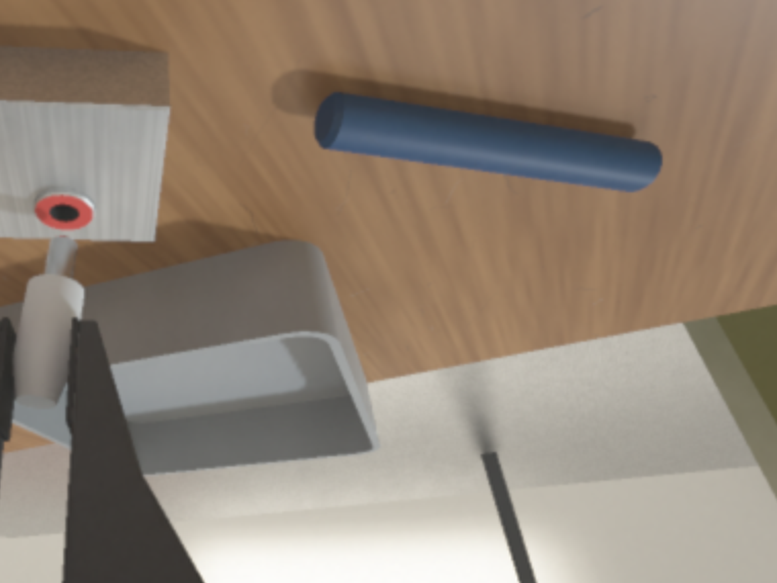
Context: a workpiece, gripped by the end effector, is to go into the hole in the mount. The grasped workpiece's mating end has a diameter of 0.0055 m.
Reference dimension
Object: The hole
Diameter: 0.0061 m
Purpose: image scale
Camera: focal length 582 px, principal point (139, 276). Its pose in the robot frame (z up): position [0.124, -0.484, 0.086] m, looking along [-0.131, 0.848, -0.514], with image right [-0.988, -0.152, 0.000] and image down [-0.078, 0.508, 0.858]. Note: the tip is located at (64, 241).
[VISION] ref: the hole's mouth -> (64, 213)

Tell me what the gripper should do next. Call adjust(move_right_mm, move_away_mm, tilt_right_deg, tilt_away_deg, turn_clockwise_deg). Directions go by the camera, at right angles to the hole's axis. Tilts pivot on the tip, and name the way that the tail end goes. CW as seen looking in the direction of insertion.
adjust(-0.5, -2.4, 4, -1, 0)
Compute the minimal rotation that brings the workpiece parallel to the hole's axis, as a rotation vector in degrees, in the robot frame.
[1, -4, 0]
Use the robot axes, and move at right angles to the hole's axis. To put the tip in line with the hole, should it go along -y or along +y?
-y
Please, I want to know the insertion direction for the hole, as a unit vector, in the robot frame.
[0.00, 0.00, -1.00]
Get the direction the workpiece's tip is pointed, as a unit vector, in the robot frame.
[-0.08, -0.01, -1.00]
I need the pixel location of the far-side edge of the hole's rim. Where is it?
(63, 222)
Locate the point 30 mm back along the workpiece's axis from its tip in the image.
(39, 385)
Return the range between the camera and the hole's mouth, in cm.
11.7 cm
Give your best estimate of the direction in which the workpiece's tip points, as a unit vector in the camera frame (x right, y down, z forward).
[0.08, -0.85, 0.51]
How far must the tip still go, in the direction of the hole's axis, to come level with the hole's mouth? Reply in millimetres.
5.1 mm
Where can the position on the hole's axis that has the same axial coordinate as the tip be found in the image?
(62, 234)
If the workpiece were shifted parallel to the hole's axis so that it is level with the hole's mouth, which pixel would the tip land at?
(66, 220)
